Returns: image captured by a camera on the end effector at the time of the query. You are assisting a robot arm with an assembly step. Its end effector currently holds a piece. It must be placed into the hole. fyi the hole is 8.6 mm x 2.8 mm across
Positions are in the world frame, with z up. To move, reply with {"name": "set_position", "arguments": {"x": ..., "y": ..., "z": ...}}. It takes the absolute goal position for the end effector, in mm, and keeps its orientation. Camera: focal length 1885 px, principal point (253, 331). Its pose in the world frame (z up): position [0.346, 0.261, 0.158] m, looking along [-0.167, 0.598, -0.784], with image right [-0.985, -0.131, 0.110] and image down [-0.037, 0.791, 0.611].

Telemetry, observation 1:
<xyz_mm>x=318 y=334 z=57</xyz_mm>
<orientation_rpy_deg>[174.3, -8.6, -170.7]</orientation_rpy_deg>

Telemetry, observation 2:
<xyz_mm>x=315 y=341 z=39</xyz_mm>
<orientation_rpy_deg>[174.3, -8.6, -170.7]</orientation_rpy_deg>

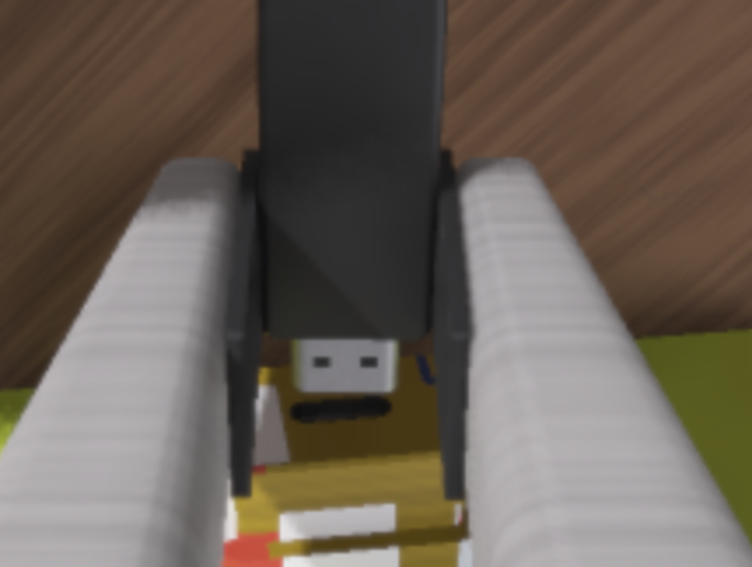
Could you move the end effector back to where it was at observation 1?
{"name": "set_position", "arguments": {"x": 318, "y": 334, "z": 57}}
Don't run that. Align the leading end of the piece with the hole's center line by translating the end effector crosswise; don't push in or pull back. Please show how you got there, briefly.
Now at x=315 y=341 z=39
Move by x=0 y=0 z=-3
x: 315 + 0 = 315
y: 341 + 0 = 341
z: 39 - 3 = 36
Final answer: {"name": "set_position", "arguments": {"x": 315, "y": 341, "z": 36}}
